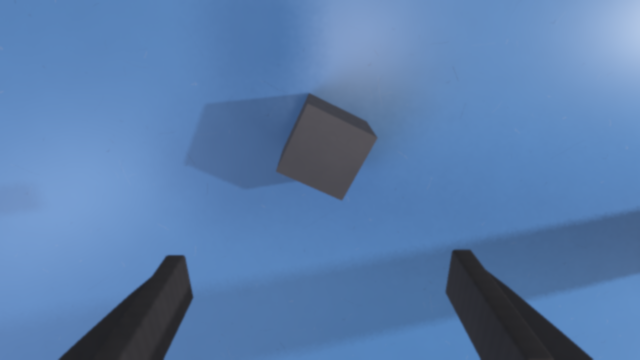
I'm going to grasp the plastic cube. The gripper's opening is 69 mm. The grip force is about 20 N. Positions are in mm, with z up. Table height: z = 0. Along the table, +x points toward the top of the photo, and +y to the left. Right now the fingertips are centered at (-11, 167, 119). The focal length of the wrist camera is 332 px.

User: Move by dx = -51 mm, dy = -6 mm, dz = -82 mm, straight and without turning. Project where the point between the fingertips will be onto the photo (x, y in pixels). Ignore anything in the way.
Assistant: (329, 254)

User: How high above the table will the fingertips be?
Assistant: 37 mm

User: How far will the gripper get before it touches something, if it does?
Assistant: All the way

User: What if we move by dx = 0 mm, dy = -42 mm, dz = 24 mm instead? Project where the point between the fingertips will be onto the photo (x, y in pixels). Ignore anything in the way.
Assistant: (530, 349)

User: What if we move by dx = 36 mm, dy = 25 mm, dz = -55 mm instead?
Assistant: (251, 104)

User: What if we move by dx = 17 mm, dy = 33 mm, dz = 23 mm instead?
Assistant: (138, 277)

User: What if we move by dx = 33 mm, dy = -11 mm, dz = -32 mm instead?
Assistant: (352, 124)

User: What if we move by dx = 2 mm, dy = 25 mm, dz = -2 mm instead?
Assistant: (225, 262)

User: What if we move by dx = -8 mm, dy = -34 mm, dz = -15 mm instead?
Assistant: (424, 262)

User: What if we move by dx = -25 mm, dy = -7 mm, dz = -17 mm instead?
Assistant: (339, 302)

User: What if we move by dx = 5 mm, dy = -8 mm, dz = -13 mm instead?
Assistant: (345, 232)
